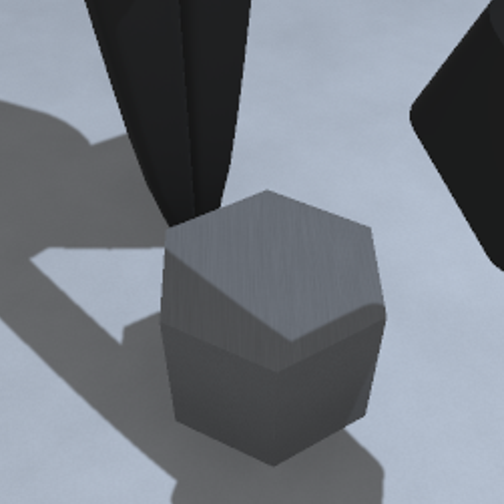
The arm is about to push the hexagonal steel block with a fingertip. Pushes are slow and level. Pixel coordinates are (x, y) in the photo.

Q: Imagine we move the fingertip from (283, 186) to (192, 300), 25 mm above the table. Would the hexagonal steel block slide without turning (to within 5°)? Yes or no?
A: No

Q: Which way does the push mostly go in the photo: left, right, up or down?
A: down
